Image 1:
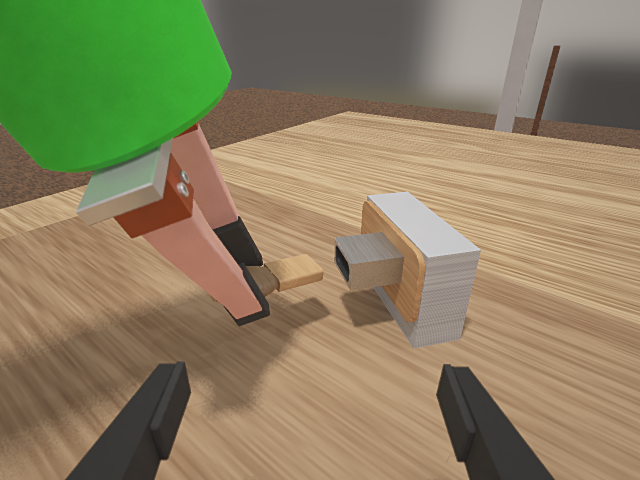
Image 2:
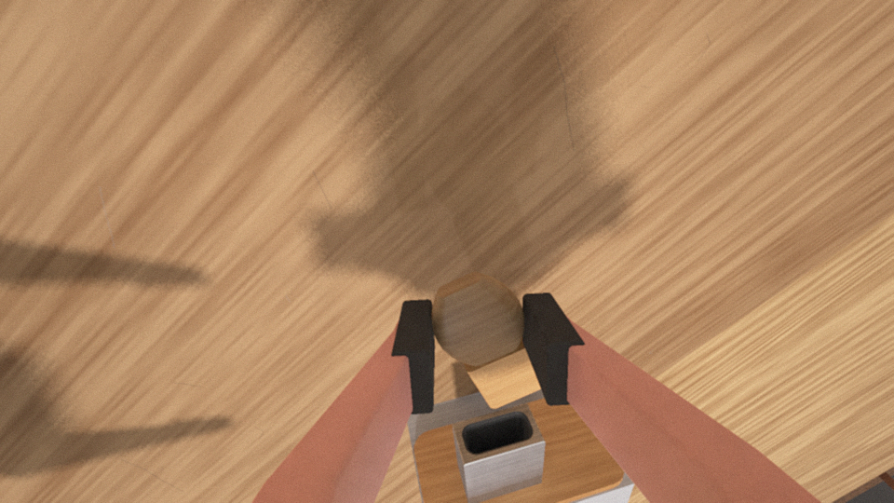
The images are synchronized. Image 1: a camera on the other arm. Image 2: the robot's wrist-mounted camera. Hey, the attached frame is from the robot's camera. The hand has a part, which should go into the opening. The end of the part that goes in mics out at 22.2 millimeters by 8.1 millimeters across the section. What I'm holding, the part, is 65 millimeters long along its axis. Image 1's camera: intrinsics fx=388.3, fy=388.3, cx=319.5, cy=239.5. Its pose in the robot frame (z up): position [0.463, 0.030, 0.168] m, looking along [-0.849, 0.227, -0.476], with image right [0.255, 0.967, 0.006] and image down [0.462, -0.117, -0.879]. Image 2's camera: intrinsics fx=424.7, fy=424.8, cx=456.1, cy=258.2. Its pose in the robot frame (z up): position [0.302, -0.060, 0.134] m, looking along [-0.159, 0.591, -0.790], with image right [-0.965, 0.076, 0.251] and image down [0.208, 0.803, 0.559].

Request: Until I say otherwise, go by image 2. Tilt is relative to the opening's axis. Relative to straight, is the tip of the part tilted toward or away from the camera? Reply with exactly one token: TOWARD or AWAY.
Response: AWAY
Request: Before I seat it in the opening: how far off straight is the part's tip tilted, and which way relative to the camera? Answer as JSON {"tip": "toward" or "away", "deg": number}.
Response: {"tip": "away", "deg": 10}
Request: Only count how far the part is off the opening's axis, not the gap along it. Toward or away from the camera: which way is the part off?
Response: Away from the camera
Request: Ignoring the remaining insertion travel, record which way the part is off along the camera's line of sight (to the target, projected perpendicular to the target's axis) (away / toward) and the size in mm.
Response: Away, 8.7 mm
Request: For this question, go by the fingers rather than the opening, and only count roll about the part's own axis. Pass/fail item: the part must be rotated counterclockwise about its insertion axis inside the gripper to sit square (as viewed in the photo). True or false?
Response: False
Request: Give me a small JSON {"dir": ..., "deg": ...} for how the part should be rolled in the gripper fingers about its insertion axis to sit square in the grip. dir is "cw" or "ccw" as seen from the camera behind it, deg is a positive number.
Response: {"dir": "cw", "deg": 12}
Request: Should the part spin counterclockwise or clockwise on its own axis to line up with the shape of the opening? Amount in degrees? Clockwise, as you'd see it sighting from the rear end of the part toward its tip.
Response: counterclockwise, 1°
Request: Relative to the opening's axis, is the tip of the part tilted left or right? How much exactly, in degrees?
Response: right, 14°
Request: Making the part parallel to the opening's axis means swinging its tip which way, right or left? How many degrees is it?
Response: left, 14°
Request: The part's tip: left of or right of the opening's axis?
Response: right
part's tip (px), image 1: (314, 266)
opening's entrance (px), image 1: (341, 263)
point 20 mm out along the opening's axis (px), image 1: (309, 267)
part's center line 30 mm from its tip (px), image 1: (270, 277)
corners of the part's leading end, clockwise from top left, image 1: (306, 253), (323, 269), (322, 280), (305, 263)
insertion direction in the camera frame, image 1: [0.97, -0.12, 0.23]
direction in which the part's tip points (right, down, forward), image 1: [0.85, -0.18, 0.50]
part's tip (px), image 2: (514, 390)
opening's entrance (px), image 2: (497, 432)
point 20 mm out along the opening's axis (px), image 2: (496, 401)
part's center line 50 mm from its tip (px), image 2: (475, 315)
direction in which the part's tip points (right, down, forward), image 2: [0.33, 0.66, 0.67]
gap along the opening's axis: 14.8 mm
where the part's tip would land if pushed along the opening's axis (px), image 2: (514, 412)
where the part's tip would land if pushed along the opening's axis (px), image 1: (337, 263)
